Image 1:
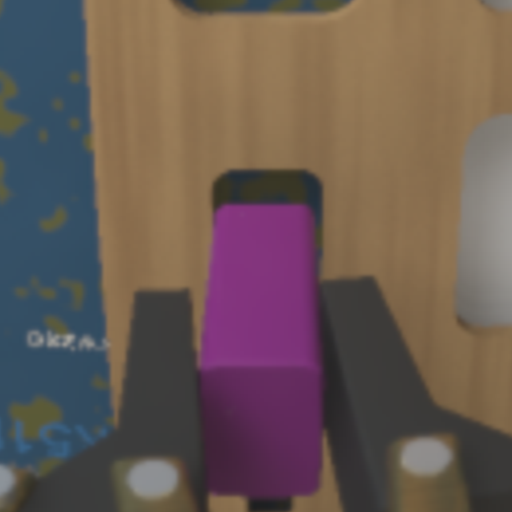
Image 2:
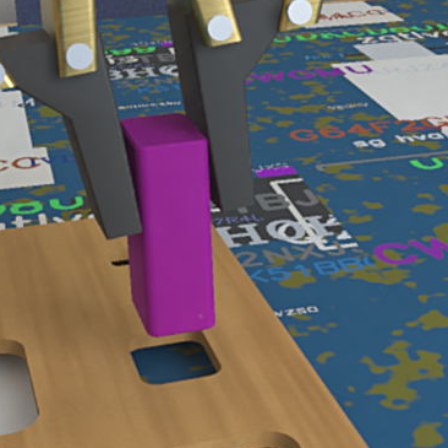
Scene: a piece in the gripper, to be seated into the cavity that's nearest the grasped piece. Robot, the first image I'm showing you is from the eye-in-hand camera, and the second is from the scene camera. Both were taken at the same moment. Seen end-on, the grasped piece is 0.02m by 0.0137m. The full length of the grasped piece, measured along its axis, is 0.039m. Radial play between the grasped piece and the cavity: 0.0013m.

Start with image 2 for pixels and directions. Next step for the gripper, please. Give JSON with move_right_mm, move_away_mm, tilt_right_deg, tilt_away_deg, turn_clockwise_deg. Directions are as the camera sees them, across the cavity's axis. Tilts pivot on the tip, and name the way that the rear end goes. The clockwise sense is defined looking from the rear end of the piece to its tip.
{"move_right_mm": -0.5, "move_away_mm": 0.8, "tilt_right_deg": 0, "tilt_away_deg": 0, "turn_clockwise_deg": 0}
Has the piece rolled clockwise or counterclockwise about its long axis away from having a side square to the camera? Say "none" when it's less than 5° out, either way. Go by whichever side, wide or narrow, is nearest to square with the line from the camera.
counterclockwise
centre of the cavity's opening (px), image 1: (267, 237)
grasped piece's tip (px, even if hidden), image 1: (264, 265)
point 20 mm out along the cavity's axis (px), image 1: (266, 308)
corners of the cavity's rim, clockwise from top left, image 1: (210, 169), (323, 168), (322, 301), (214, 301)
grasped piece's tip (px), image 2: (172, 312)
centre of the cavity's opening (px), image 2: (172, 354)
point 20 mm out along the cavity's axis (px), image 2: (167, 264)
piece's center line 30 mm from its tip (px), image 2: (164, 171)
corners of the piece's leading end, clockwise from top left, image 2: (132, 298), (192, 289), (215, 328), (150, 338)
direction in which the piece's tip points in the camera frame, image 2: [0.02, 0.94, 0.35]
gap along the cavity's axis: 9.7 mm
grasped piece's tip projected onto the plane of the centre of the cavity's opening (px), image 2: (175, 355)
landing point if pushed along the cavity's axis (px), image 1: (265, 232)
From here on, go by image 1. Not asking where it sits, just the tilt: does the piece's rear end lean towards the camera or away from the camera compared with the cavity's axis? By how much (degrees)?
0°
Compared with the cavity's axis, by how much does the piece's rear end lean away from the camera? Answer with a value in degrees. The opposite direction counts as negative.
0
